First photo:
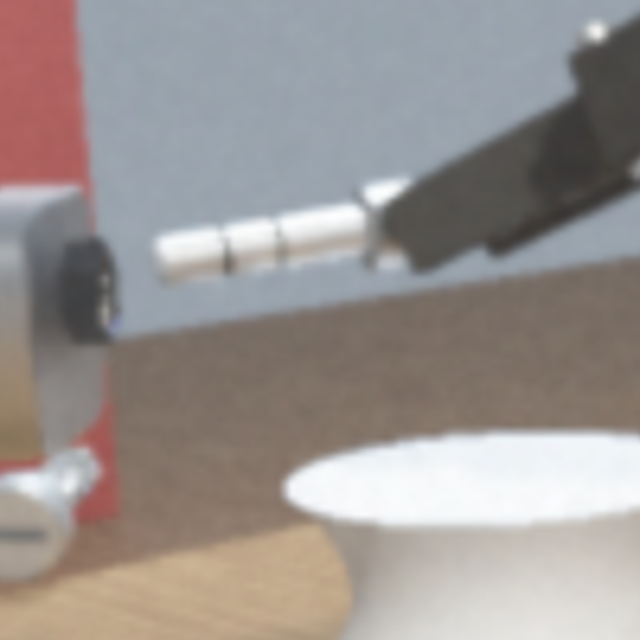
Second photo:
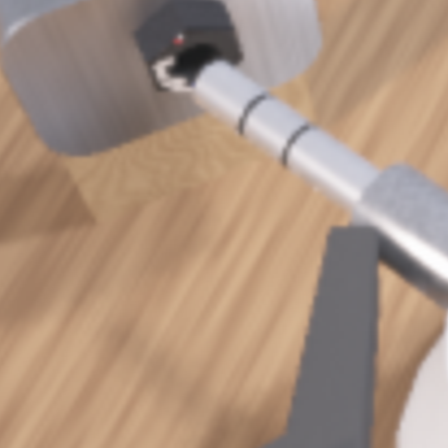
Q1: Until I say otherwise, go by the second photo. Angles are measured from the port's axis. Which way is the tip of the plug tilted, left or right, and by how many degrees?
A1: Left, 25 degrees

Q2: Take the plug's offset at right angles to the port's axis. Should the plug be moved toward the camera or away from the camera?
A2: away from the camera

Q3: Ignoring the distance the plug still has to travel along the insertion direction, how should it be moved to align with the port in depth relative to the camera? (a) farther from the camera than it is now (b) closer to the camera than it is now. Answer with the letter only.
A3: a

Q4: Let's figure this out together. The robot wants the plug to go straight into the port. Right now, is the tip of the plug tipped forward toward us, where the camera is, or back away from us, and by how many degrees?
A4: Back away from us, 3 degrees.
